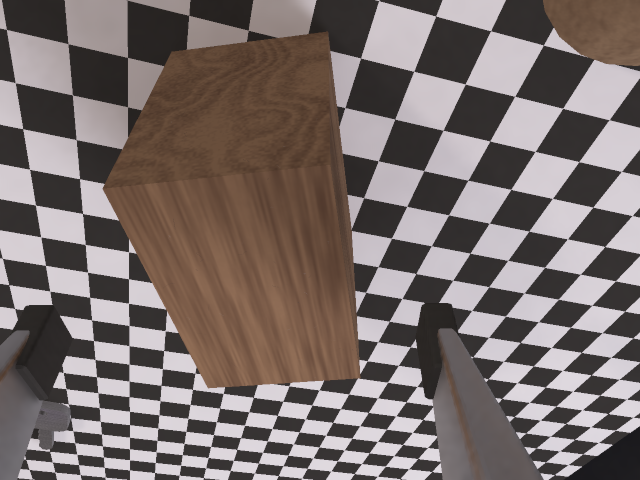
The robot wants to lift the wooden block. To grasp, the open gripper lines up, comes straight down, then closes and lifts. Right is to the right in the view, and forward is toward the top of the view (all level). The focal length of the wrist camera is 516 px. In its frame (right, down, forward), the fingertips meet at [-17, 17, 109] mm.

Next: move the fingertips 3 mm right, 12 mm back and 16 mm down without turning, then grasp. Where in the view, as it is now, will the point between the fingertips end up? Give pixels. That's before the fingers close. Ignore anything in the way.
[264, 299]

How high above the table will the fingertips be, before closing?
36 mm

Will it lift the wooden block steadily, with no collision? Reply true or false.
true

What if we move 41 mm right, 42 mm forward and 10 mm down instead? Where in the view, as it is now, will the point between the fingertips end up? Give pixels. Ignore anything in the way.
[461, 120]

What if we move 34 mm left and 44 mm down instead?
[136, 192]
